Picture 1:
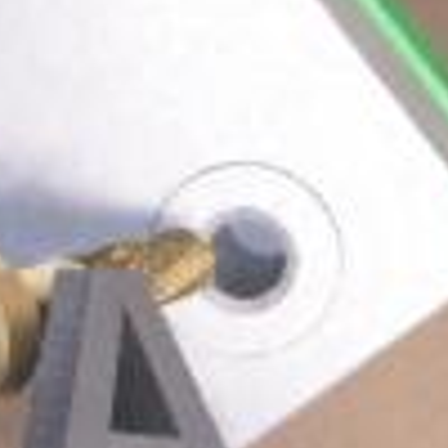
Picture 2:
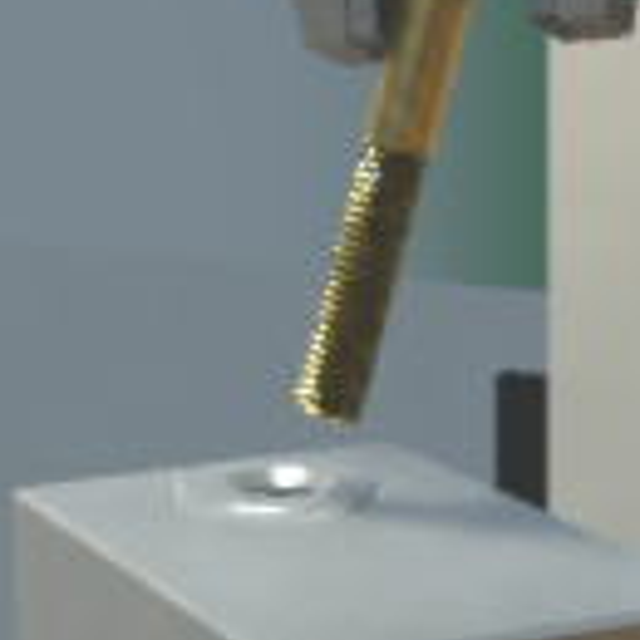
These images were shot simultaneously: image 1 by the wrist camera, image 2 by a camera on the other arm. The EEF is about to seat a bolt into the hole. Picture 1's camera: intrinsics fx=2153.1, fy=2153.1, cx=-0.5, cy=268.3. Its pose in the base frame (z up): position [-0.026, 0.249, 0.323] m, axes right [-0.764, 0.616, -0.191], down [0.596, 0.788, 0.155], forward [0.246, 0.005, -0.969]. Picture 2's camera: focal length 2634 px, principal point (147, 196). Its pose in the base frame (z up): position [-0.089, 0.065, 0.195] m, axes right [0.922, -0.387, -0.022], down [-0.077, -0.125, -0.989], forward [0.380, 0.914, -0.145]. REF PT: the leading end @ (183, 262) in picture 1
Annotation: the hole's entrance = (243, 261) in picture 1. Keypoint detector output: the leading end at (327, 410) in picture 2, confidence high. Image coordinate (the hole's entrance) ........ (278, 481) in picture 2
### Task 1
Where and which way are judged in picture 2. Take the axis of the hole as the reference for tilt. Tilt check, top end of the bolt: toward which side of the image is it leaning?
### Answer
Right
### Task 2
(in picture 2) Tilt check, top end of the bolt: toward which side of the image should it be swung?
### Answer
Left
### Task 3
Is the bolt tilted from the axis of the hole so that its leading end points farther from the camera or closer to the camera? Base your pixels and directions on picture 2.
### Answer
farther
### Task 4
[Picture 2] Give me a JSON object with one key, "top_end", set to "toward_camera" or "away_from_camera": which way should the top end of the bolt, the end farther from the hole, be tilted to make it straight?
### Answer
{"top_end": "away_from_camera"}
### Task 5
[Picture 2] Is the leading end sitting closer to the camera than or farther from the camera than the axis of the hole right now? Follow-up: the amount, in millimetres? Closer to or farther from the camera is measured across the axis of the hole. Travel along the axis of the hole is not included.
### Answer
1.7 mm closer
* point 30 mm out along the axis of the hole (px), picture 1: (209, 323)
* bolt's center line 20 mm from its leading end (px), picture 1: (86, 293)
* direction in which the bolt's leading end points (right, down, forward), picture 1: [0.44, -0.12, 0.89]
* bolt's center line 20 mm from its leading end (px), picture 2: (386, 185)
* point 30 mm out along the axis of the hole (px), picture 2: (273, 130)
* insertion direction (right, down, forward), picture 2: [0.02, 0.99, 0.15]
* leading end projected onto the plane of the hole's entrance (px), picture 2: (328, 486)
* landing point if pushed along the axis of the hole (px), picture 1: (191, 251)
